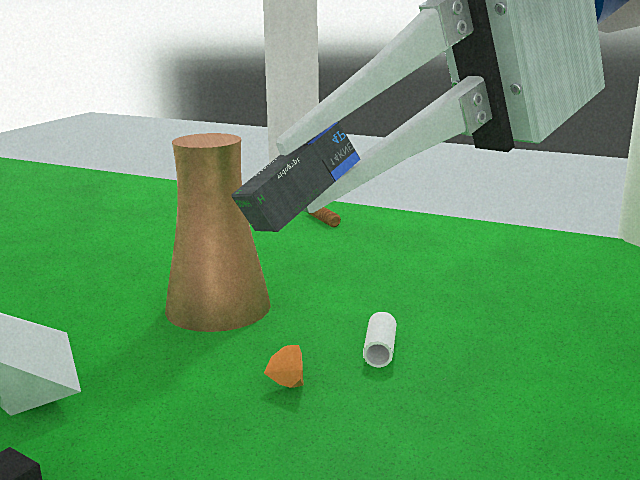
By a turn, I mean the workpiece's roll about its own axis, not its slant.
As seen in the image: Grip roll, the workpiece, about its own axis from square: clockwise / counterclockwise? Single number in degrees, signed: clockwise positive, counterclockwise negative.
-12.7

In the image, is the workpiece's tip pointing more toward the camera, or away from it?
toward

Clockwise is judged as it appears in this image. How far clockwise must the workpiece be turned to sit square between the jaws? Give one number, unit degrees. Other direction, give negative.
12.7
